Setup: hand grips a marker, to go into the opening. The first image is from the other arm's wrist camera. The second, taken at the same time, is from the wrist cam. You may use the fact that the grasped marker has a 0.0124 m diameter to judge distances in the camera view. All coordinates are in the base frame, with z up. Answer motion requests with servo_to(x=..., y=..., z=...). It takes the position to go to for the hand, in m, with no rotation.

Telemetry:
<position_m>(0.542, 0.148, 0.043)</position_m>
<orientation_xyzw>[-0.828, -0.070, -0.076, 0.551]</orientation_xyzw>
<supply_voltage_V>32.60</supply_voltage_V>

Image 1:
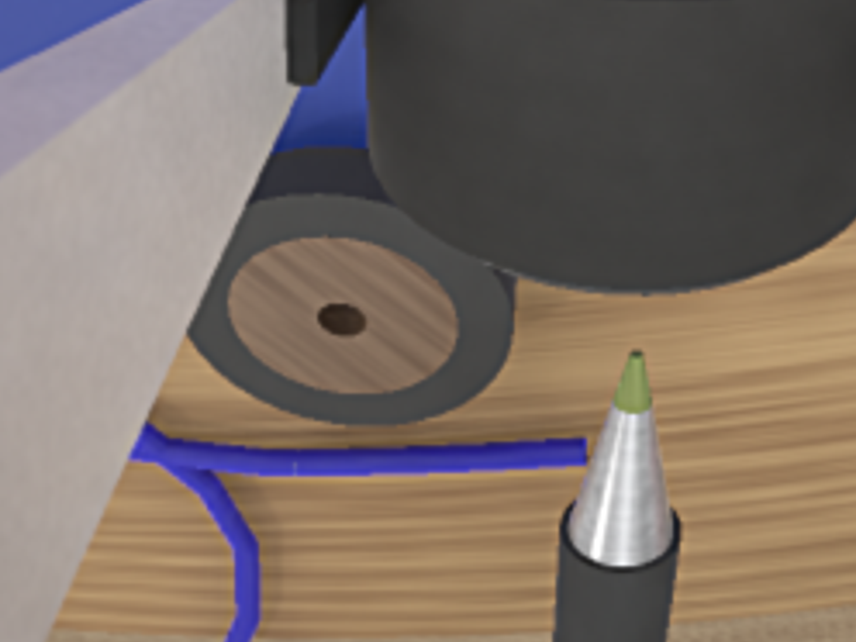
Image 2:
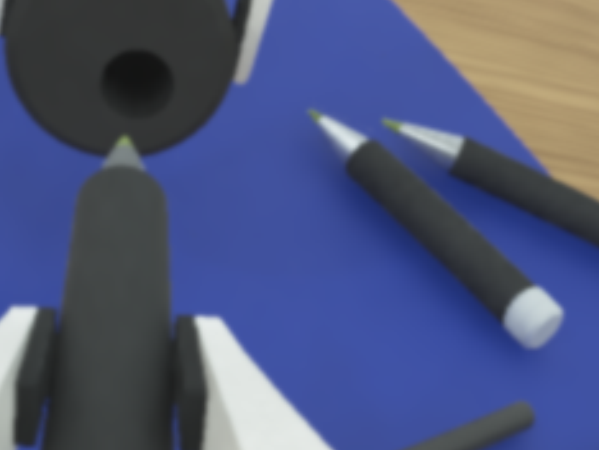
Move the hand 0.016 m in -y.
servo_to(x=0.542, y=0.132, z=0.043)
